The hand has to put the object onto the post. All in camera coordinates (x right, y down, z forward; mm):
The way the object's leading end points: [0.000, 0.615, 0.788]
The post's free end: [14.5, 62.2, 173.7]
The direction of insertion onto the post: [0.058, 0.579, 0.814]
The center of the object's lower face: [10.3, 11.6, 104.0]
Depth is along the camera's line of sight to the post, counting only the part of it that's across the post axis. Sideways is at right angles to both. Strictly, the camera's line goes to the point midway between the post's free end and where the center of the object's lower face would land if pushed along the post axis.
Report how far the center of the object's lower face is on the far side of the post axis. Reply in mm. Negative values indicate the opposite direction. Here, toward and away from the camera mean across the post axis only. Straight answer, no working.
+1
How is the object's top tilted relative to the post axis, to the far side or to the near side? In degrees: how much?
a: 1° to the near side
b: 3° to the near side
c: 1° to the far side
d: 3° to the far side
d
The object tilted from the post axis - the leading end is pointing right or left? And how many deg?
3° left
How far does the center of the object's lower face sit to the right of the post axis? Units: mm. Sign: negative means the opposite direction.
+1
